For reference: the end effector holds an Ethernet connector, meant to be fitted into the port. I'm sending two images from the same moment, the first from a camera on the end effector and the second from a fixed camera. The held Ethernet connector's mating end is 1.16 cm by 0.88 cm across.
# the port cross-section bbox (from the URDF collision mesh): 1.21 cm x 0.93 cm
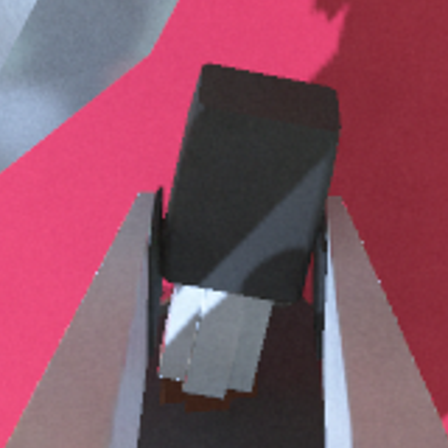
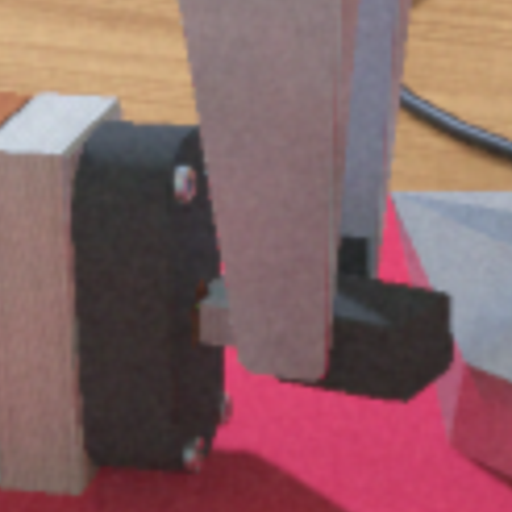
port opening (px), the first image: [209, 383]
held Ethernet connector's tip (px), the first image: [204, 370]
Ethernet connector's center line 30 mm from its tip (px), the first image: [255, 156]
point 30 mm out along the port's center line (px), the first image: [189, 166]
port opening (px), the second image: [201, 316]
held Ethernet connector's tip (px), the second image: [217, 310]
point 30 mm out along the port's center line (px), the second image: [383, 329]
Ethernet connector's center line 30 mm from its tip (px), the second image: [382, 339]
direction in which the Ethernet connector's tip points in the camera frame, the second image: [-0.87, -0.12, 0.48]
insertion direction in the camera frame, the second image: [-0.97, -0.05, 0.23]
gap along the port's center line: 2.7 mm
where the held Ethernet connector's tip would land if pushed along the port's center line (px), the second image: [201, 309]
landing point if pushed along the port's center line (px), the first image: [206, 389]
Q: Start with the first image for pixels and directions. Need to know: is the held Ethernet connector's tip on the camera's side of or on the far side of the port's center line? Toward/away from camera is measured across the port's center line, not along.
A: camera's side
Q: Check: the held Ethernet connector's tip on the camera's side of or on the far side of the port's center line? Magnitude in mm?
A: camera's side, 1.1 mm
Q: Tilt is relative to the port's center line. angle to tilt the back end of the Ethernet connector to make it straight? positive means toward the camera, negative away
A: -2°
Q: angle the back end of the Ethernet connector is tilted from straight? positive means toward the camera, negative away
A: +2°
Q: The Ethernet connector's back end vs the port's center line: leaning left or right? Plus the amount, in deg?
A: right, 16°
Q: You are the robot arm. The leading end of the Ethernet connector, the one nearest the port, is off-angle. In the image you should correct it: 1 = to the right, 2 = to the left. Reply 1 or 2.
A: 1
